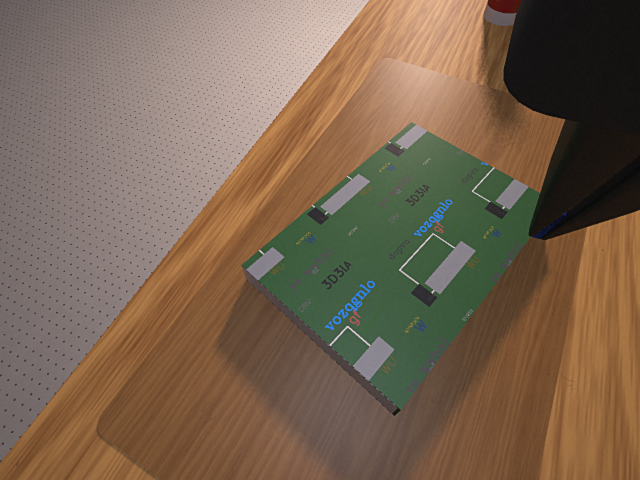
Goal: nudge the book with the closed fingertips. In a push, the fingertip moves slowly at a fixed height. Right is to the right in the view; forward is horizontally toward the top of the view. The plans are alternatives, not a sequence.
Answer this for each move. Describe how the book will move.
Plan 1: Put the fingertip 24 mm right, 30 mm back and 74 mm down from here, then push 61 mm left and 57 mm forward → It slides along with almost no turn.
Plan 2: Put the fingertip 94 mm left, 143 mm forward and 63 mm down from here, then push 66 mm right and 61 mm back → It slides, and turns clockwise by about 25° (seen from above).
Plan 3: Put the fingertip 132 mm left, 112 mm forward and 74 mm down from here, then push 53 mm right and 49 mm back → It slides along with almost no turn.
